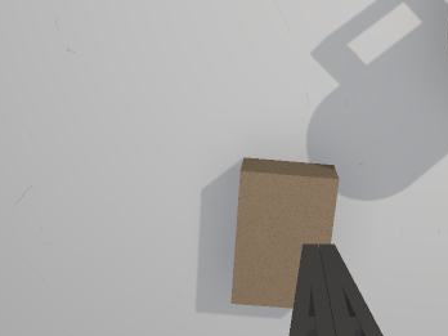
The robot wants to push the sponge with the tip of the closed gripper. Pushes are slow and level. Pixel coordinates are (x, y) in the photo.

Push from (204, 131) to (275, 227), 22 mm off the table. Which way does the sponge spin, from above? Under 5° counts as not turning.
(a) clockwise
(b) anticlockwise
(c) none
a
